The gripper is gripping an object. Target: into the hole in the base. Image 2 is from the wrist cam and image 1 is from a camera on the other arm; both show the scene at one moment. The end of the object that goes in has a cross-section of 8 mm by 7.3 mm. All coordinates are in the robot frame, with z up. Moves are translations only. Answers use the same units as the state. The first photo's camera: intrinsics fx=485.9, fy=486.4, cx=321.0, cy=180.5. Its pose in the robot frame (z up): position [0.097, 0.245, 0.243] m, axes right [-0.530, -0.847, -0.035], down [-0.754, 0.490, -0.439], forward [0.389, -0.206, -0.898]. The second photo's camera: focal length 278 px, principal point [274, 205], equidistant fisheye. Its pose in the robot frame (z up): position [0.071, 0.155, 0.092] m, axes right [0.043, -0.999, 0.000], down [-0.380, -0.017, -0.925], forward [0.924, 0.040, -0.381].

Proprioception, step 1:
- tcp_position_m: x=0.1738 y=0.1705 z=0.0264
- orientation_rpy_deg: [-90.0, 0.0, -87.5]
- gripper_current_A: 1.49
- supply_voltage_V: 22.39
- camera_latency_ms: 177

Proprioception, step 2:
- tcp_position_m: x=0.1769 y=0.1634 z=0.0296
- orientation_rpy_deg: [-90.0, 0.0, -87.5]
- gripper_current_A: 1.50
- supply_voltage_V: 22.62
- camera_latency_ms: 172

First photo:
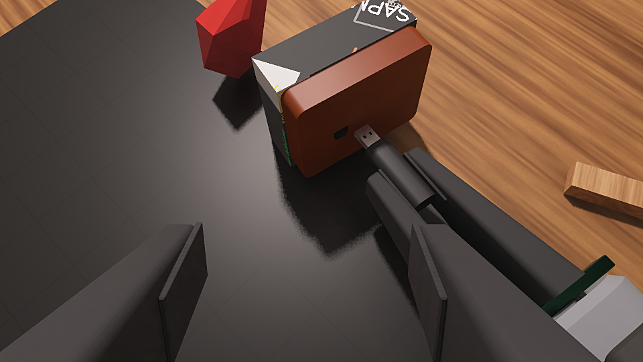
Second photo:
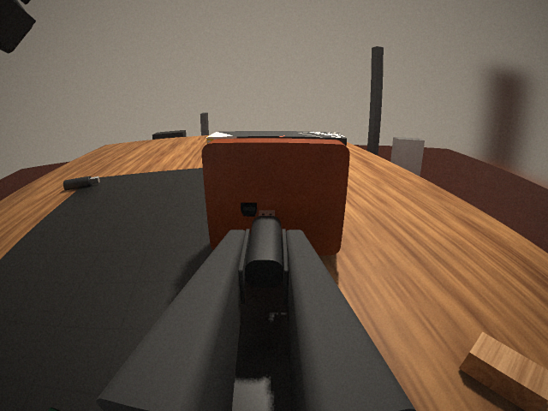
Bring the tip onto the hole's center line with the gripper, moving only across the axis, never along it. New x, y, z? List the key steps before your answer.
Now at x=0.1769 y=0.1634 z=0.0296
Move by x=0.0000 y=0.0098 z=0.0024
x: 0.1769 + 0.0000 = 0.1769
y: 0.1634 + 0.0098 = 0.1732
z: 0.0296 + 0.0024 = 0.0320
=> x=0.1769 y=0.1732 z=0.0320
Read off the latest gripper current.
1.50 A
